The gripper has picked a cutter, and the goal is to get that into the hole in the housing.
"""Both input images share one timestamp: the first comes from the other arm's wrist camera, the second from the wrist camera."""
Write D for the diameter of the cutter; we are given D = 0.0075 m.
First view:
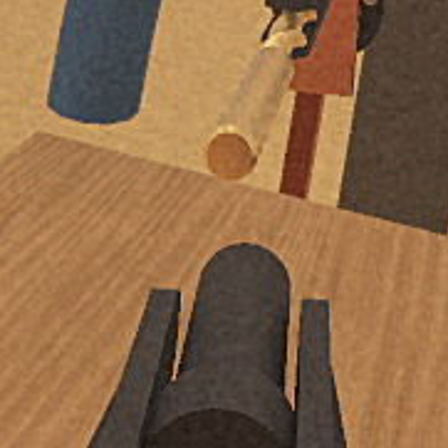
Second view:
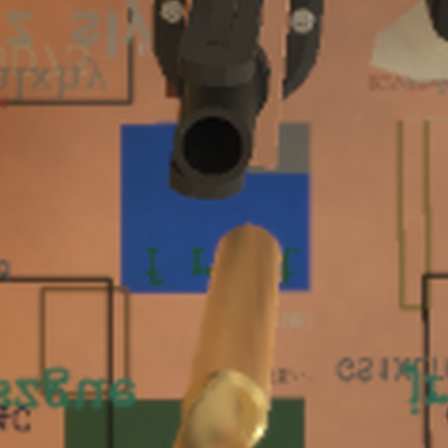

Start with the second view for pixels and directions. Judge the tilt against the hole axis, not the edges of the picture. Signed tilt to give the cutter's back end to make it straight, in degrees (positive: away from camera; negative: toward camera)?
+5.7°

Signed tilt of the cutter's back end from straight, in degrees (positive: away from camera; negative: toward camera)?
-5.7°

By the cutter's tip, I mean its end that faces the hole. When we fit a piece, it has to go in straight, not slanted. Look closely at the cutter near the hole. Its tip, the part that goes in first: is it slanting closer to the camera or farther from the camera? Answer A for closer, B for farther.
B

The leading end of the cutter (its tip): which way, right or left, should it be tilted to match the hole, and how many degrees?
Left, 1.7°

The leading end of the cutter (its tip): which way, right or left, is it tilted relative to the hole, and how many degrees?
Right, 1.7°

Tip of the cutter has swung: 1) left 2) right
2

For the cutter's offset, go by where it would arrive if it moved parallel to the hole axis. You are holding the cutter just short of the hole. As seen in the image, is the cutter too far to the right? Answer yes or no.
Yes

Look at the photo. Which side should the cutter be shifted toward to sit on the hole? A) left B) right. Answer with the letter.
A

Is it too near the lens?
No

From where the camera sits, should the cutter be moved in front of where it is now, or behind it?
in front
